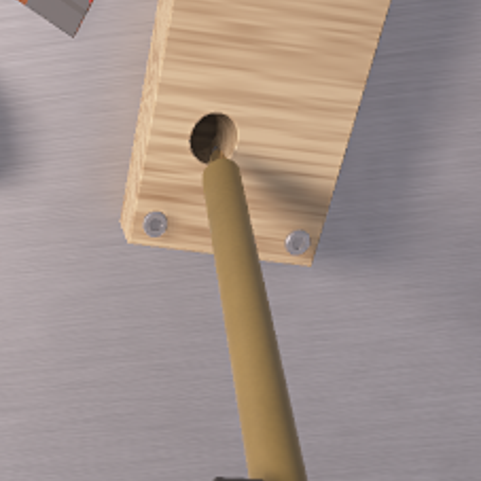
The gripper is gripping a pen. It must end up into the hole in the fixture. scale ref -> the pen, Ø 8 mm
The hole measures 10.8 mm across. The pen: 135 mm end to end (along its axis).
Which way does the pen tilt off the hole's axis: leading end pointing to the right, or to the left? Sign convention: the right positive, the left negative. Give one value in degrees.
2
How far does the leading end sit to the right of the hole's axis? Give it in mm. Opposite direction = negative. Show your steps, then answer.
Leading end at [215, 147], hole at [214, 139]
Gap along the axis ≈ 4.4 mm
Pushed straight in, it lands at [212, 145]
Its miss has a component of 1.3 px to the left
Scale that way ≈ 4.37 px/mm
Offset = 1.3 / 4.37 = 0.3 mm
Answer: -0.3
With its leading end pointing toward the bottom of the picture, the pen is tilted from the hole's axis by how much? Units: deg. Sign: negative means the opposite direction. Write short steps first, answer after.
Leading end at [215, 147]
50 mm back along its center line: [240, 278]
If it were straight, that would be at [267, 180]
The difference has a component of 102.1 px toward the bottom of the picture
At about 5.88 px/mm, that's 102.1 / 5.88 = 17.4 mm
Its rear end leans asin(17.4 / 50) = 20° that way, so its leading end points toward the top of the picture
Answer: -20
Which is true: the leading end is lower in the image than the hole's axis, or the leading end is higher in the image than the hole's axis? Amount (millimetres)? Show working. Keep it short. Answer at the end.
Leading end at [215, 147], hole at [214, 139]
Gap along the axis ≈ 4.4 mm
Pushed straight in, it lands at [212, 145]
Its miss has a component of 6.4 px toward the bottom of the picture
Scale that way ≈ 4.8 px/mm
Offset = 6.4 / 4.8 = 1.3 mm
Answer: 1.3 mm lower
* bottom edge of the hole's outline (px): [211, 164]
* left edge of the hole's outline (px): [190, 139]
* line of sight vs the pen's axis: 27°
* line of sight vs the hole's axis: 12°
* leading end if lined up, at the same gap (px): [217, 141]
